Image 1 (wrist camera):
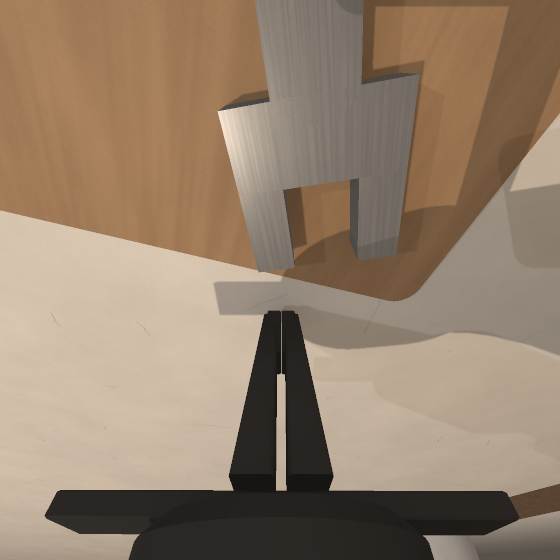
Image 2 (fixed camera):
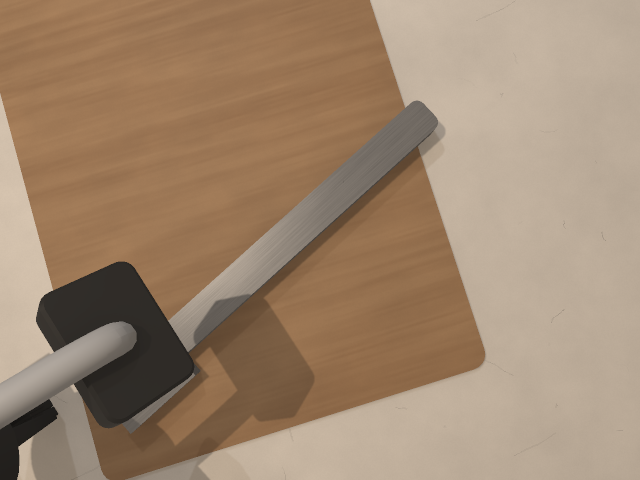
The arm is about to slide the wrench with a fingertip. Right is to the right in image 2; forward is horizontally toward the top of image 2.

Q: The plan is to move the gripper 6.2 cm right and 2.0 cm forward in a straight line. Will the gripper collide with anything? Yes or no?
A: Yes
